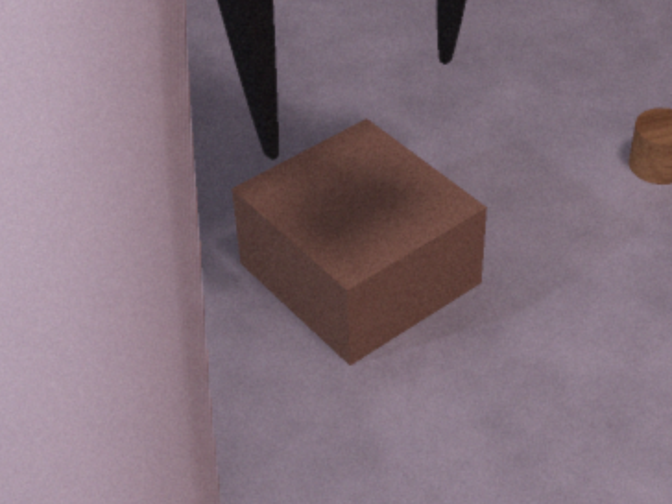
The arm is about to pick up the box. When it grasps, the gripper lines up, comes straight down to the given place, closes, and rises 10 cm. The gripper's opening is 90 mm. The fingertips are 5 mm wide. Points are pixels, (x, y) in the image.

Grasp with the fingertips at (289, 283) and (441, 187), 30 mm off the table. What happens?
It's held firmly, and lifts cleanly.
